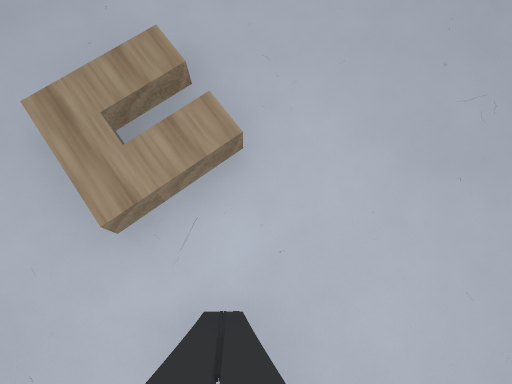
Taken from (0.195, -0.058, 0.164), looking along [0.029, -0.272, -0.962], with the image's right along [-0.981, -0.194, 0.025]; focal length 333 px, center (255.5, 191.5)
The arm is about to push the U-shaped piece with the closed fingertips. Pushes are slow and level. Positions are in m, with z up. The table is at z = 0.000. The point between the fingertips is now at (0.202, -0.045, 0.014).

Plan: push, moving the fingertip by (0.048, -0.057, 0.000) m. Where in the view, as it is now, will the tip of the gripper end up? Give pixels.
(150, 168)

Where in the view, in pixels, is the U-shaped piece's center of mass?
(132, 129)

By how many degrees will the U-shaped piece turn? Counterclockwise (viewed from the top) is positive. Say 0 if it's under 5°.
0

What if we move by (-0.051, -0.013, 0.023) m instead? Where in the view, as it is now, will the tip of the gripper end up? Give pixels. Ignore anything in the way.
(365, 312)

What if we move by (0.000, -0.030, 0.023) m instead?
(236, 238)
